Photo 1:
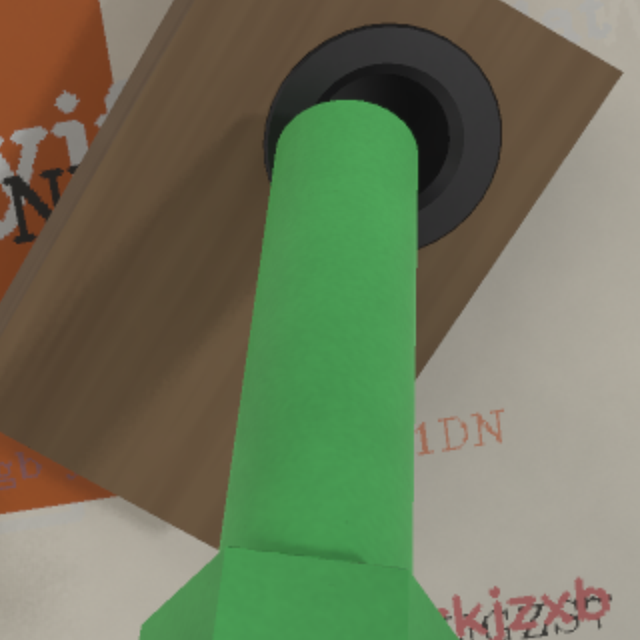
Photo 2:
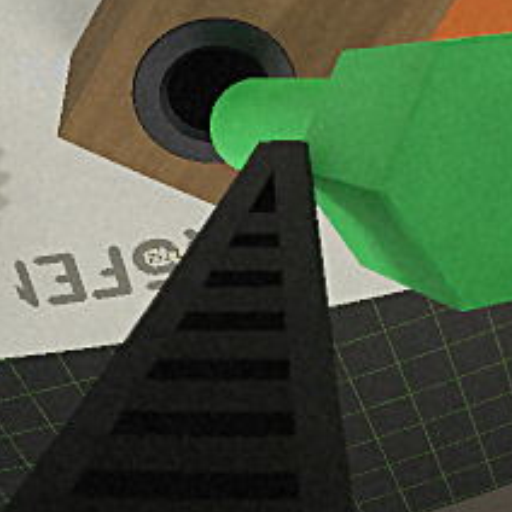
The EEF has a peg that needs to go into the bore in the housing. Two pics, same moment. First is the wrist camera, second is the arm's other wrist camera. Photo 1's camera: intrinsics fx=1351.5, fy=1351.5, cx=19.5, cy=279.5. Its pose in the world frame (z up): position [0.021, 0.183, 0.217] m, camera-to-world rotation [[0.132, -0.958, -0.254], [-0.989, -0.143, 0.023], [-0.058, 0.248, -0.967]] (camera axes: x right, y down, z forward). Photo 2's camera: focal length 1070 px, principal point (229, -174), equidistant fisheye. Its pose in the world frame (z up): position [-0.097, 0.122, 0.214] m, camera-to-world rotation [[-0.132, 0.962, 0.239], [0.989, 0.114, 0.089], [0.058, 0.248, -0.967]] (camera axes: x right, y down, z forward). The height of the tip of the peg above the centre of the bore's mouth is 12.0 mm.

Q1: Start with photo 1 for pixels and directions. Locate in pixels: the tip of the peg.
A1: (345, 157)
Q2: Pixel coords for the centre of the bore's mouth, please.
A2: (383, 143)
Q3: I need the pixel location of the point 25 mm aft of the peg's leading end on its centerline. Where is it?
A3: (335, 291)
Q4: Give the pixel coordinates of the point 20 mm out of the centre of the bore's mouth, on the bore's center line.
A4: (417, 168)
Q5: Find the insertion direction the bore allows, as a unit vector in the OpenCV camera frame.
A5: [0.06, -0.25, 0.97]
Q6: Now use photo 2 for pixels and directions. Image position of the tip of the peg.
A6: (257, 125)
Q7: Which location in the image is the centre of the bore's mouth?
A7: (215, 95)
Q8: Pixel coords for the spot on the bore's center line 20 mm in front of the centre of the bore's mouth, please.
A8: (220, 150)
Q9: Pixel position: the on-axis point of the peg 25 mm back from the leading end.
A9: (297, 132)
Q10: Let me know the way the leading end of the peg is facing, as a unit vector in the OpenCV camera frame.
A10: [-0.22, 0.23, 0.95]
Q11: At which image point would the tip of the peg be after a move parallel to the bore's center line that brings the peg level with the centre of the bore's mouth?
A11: (252, 93)
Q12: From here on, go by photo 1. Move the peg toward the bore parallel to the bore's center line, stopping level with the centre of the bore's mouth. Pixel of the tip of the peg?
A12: (330, 143)
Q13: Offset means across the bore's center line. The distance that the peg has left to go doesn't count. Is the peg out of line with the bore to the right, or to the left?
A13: left
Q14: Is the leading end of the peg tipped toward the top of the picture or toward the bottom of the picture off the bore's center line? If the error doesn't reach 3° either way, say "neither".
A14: Up
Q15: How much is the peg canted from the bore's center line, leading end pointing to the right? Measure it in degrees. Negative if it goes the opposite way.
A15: 10
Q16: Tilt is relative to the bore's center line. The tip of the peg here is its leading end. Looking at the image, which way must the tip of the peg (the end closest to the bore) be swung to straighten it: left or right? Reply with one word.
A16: left
